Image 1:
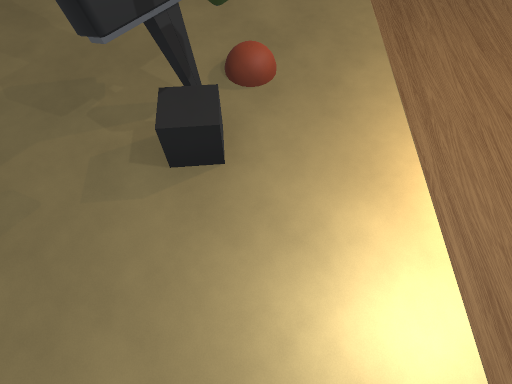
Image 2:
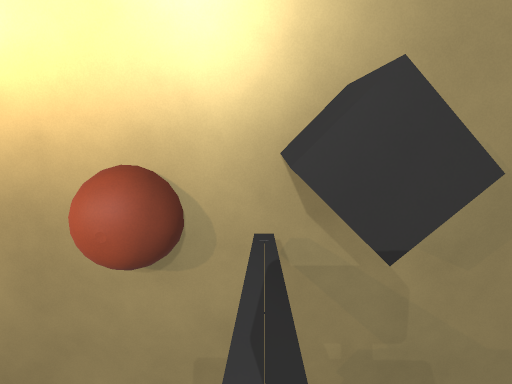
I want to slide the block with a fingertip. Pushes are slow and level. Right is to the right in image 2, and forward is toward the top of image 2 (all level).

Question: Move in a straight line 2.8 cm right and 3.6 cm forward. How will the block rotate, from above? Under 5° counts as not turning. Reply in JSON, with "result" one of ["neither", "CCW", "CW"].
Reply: {"result": "CW"}
